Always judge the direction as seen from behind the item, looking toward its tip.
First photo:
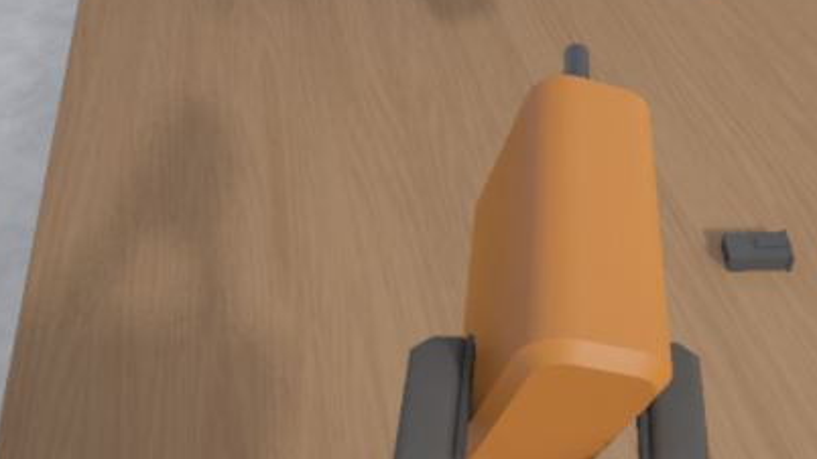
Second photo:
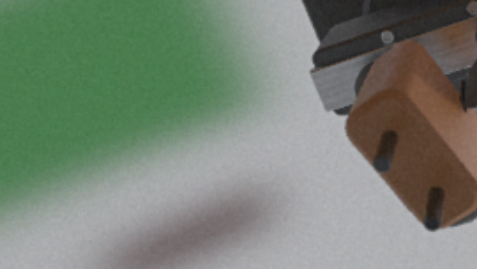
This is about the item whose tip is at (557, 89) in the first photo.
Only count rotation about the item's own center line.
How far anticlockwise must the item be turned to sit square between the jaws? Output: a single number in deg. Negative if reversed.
19
